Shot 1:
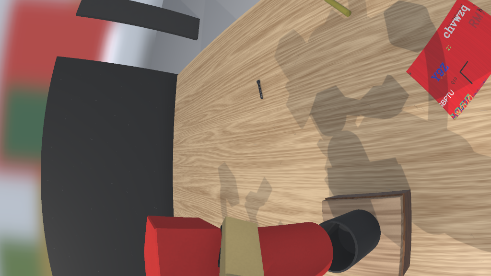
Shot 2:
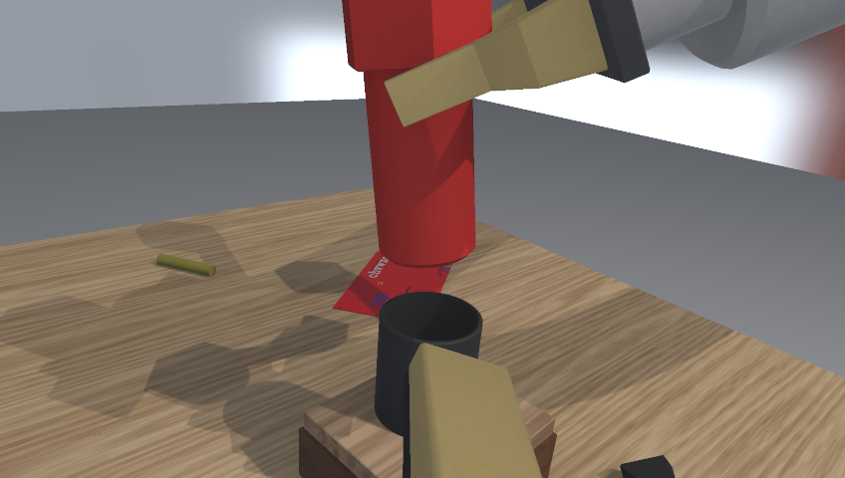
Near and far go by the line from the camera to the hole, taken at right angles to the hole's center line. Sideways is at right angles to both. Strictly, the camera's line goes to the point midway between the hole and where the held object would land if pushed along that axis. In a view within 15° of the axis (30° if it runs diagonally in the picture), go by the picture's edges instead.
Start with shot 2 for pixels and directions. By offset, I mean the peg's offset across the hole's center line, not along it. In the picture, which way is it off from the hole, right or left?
left
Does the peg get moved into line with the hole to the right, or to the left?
right
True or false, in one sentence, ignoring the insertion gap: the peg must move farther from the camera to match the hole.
False, it must not move farther from the camera.
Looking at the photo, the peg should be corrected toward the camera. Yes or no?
Yes
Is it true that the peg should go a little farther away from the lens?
No
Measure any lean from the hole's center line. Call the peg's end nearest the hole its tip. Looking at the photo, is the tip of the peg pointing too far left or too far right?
It's pointing too far right.
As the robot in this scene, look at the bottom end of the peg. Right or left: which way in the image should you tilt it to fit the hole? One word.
left
